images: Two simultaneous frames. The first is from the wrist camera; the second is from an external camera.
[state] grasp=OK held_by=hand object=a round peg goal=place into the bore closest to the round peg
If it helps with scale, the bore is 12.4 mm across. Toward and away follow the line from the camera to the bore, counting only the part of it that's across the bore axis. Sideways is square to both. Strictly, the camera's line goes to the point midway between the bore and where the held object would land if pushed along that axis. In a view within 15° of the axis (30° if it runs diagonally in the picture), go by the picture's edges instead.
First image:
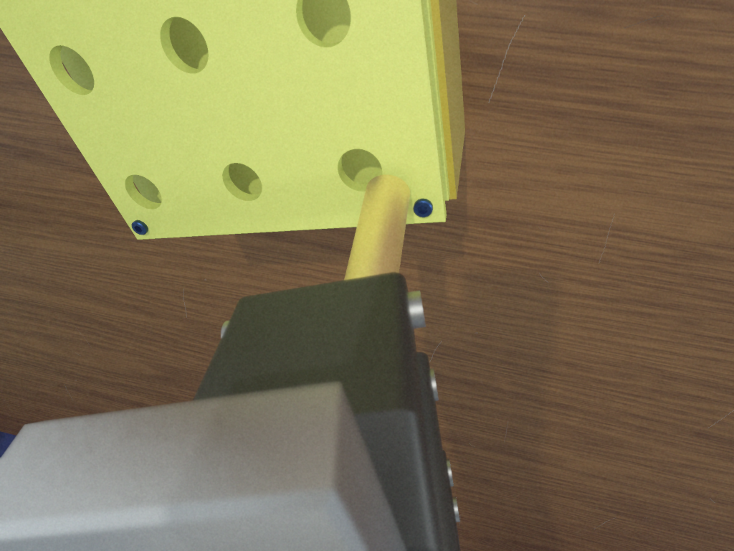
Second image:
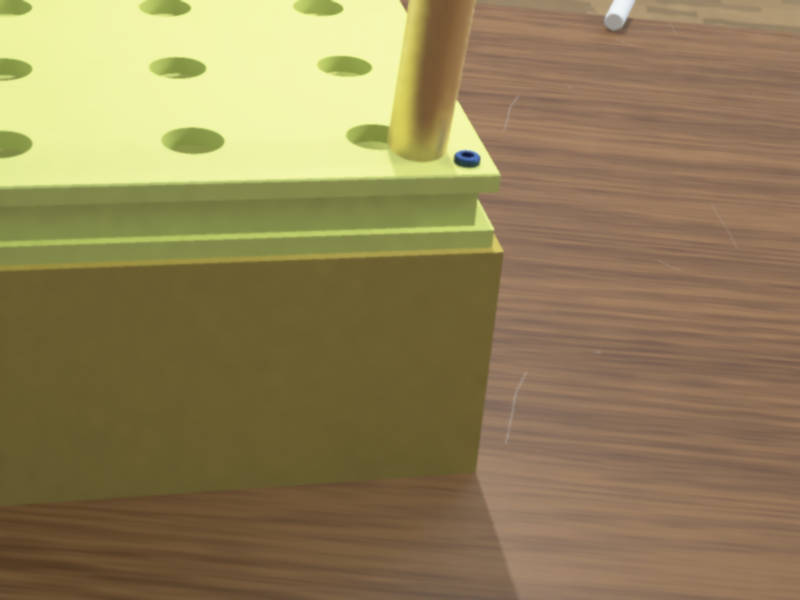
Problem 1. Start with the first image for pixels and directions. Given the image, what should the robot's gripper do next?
Tilt the round peg's rear end 7° left and 10° toward the camera, pivoting on its leading end. Move the round peg 9.3 mm left and 1.6 mm toward the camera. Then push it straight in.
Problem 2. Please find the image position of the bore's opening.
(359, 170)
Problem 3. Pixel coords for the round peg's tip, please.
(387, 192)
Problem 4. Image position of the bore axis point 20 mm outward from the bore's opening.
(340, 209)
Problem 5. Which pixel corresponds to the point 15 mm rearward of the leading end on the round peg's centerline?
(380, 232)
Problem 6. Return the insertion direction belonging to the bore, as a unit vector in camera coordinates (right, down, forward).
[0.22, -0.64, 0.74]
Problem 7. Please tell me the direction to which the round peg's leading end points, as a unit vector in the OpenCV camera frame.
[0.16, -0.79, 0.60]
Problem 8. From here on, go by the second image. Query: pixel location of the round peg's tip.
(417, 143)
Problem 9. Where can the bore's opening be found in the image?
(376, 136)
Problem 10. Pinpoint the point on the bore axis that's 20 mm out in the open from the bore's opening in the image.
(383, 43)
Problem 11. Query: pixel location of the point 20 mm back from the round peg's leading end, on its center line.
(432, 59)
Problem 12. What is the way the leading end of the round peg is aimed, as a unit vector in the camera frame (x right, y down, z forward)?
[-0.13, 0.73, 0.67]
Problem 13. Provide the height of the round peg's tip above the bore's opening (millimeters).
1.4 mm
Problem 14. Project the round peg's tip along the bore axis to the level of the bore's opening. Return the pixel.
(416, 149)
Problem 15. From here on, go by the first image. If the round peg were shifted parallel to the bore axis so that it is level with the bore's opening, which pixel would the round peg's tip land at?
(388, 189)
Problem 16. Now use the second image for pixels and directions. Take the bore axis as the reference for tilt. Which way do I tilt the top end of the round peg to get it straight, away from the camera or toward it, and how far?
Away from the camera, 12 degrees
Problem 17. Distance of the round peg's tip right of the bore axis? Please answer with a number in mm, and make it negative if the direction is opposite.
8.3
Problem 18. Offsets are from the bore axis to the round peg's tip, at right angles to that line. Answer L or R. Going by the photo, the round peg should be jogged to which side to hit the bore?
L
